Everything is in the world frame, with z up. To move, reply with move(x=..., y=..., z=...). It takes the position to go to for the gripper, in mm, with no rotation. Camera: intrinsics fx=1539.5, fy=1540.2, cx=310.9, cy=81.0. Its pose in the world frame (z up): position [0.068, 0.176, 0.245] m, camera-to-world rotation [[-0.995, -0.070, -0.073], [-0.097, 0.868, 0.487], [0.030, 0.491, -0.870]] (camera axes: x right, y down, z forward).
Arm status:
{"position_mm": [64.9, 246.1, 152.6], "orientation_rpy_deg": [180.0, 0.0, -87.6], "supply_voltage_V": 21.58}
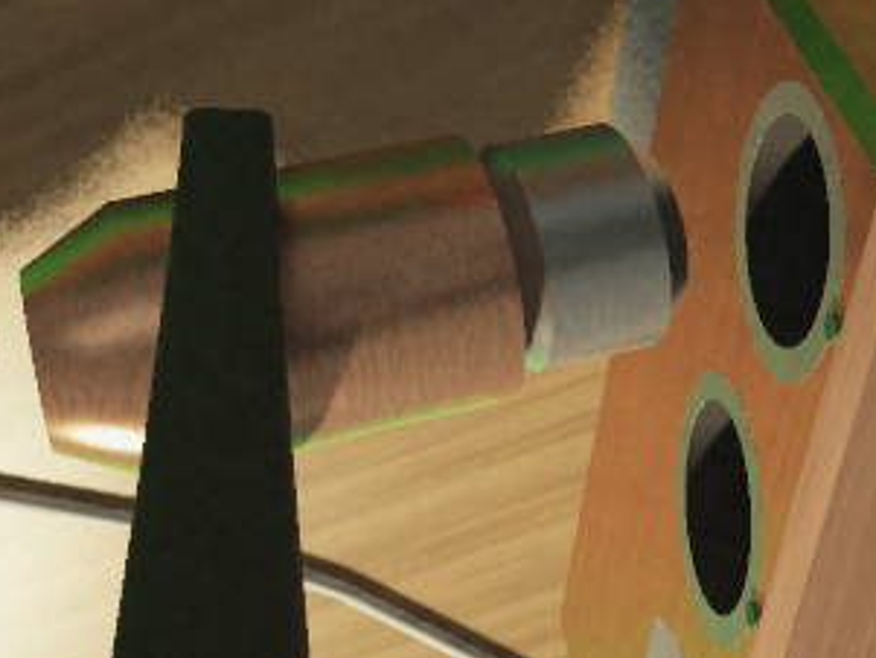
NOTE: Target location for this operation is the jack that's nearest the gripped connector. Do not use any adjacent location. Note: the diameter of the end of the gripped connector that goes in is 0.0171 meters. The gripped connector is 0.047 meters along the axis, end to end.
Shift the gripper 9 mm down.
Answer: move(x=64.9, y=246.1, z=143.6)
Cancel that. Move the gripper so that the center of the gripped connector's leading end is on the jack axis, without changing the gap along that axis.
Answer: move(x=64.9, y=246.1, z=152.6)
